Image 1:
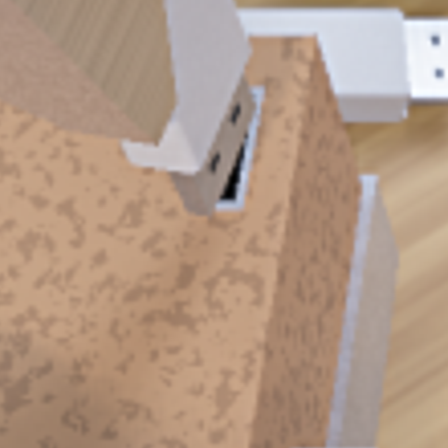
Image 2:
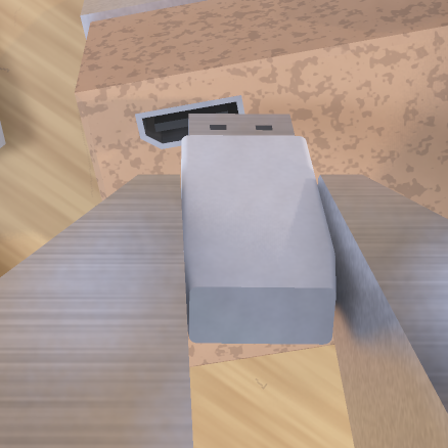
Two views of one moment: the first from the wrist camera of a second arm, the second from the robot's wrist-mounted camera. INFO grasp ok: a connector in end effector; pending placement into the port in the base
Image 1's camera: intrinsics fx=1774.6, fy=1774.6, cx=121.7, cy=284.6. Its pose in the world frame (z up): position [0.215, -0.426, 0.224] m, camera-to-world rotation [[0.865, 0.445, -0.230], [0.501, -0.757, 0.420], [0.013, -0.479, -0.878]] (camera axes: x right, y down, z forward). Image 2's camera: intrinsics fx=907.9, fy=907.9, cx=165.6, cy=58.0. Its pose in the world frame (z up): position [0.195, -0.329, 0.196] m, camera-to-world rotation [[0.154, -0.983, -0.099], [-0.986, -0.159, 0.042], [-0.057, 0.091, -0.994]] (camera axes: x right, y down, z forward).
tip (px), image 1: [215, 159]
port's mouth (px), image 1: [224, 147]
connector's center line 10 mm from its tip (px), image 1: [189, 101]
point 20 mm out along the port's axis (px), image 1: [178, 33]
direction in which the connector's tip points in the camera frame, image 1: [0.30, 0.53, 0.80]
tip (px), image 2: [238, 127]
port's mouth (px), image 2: [191, 123]
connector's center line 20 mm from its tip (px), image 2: [248, 206]
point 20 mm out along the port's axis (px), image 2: [196, 192]
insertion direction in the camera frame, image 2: [0.00, -0.38, 0.93]
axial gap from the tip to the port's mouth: 7.7 mm
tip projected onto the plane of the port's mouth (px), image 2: [234, 104]
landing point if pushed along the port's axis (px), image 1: [232, 200]
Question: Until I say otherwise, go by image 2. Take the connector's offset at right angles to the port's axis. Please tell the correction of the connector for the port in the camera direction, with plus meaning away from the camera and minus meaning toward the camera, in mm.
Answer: +2.5 mm
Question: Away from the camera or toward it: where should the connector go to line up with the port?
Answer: Away from it
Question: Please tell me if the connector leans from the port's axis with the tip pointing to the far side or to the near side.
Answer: near side
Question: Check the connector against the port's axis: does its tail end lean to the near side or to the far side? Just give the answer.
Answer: far side
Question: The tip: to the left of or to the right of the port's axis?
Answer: right
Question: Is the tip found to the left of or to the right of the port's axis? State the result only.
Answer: right
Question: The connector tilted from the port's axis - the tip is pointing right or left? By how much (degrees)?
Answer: right, 1 deg
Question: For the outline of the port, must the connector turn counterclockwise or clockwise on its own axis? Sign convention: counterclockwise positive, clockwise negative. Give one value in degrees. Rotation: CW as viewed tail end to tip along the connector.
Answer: 11
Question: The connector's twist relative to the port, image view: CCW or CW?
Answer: CW
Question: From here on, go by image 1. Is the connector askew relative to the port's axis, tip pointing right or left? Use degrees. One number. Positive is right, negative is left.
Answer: 1
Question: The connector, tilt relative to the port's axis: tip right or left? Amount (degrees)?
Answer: right, 1 deg
